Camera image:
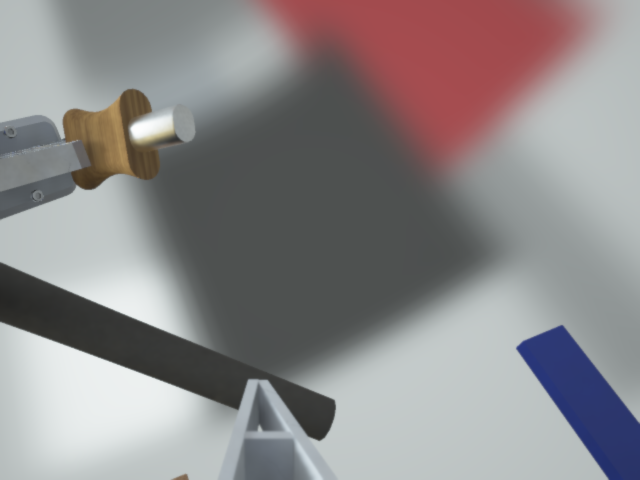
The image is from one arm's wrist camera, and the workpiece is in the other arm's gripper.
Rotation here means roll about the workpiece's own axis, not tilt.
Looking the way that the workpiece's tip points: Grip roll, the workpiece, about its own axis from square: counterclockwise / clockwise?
counterclockwise

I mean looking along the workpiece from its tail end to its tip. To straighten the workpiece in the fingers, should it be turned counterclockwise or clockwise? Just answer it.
clockwise

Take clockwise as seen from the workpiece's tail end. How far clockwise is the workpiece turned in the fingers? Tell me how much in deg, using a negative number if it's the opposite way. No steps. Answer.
-14

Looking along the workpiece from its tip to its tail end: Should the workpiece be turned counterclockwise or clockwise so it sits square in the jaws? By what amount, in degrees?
counterclockwise, 14°

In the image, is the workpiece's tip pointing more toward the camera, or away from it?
toward
